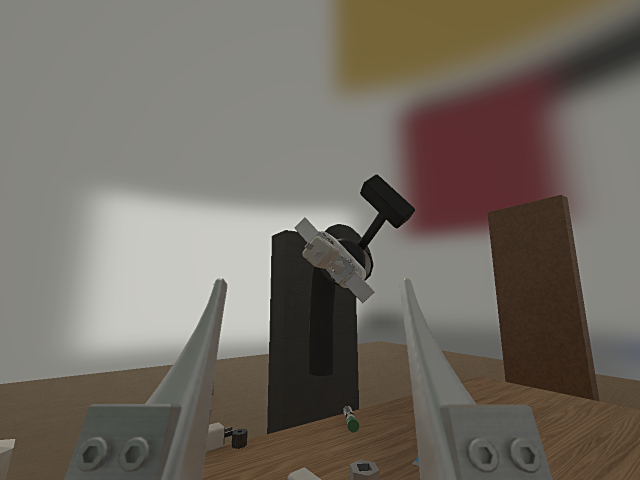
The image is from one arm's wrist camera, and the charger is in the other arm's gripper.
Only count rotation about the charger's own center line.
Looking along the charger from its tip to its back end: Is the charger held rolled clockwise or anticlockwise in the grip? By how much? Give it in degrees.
7 degrees anticlockwise
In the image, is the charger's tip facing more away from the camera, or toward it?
toward
